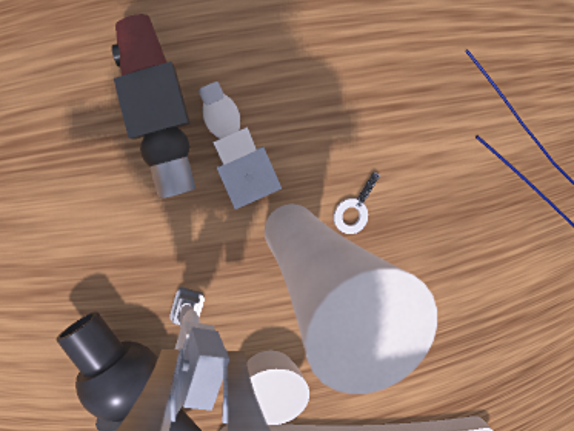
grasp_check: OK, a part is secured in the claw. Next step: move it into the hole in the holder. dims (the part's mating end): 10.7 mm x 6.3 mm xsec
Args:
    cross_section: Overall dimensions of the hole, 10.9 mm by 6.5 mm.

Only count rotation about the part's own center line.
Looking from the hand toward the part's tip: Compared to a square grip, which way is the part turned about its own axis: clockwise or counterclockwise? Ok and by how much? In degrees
clockwise, 15 deg
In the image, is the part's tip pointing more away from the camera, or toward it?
away
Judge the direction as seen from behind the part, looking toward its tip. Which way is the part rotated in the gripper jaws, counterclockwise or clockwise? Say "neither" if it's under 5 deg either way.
clockwise
